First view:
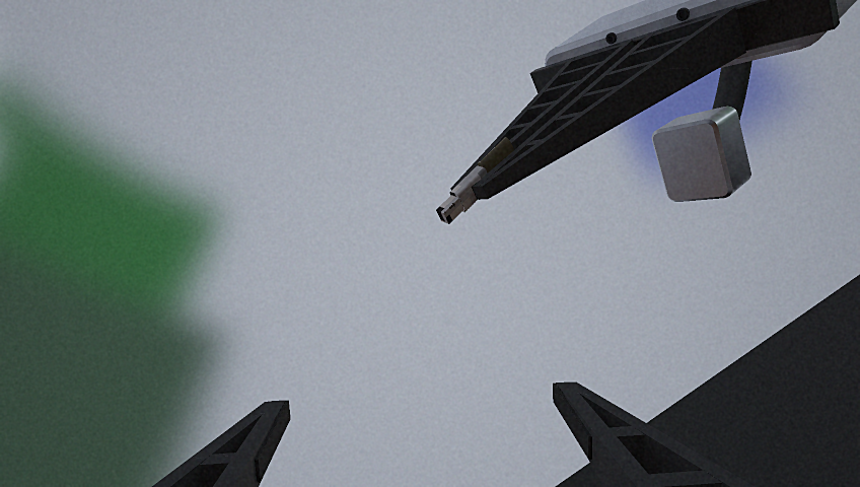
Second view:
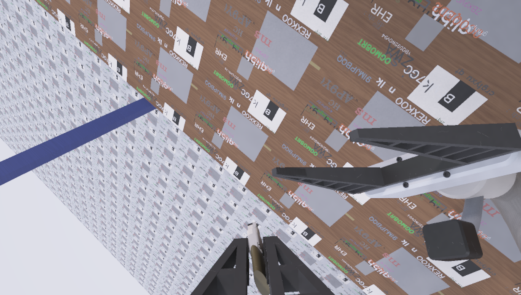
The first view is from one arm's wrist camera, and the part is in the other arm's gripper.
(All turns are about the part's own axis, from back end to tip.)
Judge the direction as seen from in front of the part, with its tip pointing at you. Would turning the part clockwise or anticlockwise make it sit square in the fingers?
anticlockwise
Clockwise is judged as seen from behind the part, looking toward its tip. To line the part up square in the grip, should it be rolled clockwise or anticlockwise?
clockwise
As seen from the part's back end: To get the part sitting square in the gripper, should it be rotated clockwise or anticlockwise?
clockwise
